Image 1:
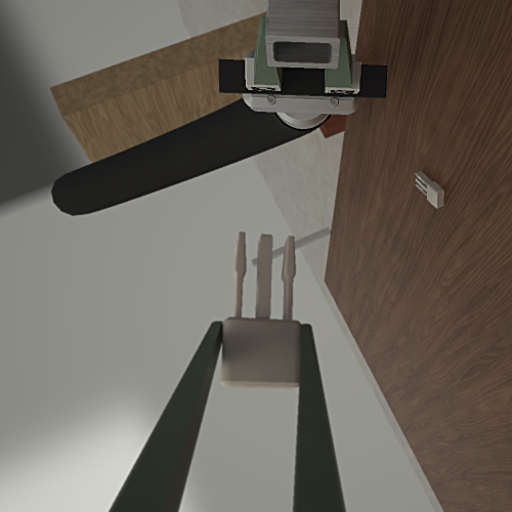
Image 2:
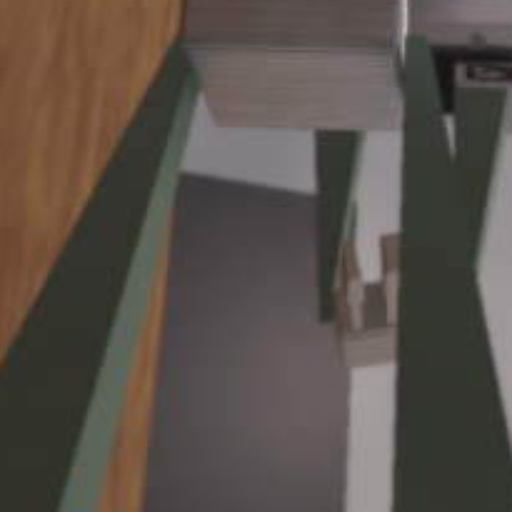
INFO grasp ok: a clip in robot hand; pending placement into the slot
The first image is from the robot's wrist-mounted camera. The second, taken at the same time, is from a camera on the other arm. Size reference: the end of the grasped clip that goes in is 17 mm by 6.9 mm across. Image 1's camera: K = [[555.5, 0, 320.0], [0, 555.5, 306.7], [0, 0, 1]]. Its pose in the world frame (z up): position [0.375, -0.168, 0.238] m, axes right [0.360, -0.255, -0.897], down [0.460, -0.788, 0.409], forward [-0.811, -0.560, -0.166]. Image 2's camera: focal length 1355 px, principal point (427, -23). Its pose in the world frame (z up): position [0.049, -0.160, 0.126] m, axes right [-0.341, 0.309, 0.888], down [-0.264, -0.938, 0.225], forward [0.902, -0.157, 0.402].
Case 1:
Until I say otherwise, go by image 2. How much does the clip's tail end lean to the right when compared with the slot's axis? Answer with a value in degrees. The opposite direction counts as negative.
-2

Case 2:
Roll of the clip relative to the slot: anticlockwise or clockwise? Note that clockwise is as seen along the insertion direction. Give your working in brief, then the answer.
Across its tip, its midline runs from (345, 259) to (440, 245)
Matched to the slot, that would run from (345, 250) to (441, 253)
So it's rolled about 11° clockwise
Answer: Clockwise

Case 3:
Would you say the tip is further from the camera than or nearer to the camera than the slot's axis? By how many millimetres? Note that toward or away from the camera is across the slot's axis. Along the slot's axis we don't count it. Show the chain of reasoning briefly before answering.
Image 2: tip at (393, 252), slot at (312, 79)
Image 1: tip at (265, 237), slot at (302, 52)
Let g be the gap along the axis, d the offset away from image 2's camera, and s the offset to the right in image 2
s ≈ 7.6 mm
In image 2 it looks 29.4 mm out along the axis: 0.35 g - 0.93 d + 0.06 s = 29.4
In image 1 it looks 47.8 mm out along the axis: 0.7 g - 0.7 d - 0.11 s = 47.8
Solving: g = 61.5 mm, d = -8.0 mm
Answer: Nearer, 8.0 mm

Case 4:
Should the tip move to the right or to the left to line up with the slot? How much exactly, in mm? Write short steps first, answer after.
Tip at (393, 252), slot at (312, 79)
Gap along the axis ≈ 61.4 mm
Pushed straight in, it lands at (384, 131)
Its miss has a component of 64.2 px to the right
Scale that way ≈ 8.47 px/mm
Offset = 64.2 / 8.47 = 7.6 mm
Answer: Left, 7.6 mm

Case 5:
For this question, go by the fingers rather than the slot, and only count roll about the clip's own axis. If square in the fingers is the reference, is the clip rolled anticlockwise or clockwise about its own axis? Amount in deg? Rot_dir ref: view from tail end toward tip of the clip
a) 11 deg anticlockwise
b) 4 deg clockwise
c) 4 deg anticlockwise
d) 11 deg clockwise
d

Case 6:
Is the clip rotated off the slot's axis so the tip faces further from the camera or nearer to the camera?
Further

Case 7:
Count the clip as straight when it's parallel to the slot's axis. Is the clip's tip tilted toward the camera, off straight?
No.
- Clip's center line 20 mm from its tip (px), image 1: (263, 307)
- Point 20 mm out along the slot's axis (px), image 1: (300, 104)
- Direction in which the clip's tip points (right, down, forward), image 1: [0.01, -0.98, 0.21]
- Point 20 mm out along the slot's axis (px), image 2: (322, 132)
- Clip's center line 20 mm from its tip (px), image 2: (393, 296)
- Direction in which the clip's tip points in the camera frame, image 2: [0.02, -0.55, -0.84]
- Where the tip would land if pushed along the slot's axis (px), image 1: (275, 66)

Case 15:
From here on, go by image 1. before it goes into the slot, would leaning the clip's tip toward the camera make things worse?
yes
